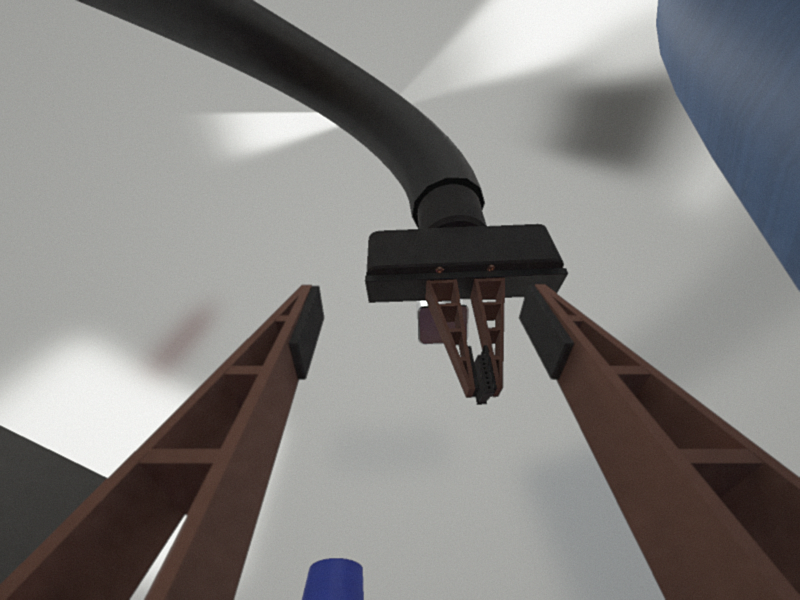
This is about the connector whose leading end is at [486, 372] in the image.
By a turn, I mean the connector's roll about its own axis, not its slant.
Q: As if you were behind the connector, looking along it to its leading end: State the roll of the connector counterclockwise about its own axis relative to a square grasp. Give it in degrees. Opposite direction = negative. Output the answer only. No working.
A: -2

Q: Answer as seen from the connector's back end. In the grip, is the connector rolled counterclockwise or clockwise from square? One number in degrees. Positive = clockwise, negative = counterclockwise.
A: +2

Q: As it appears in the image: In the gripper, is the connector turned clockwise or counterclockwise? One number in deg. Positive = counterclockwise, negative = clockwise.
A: +2

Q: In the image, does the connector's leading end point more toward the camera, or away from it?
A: toward
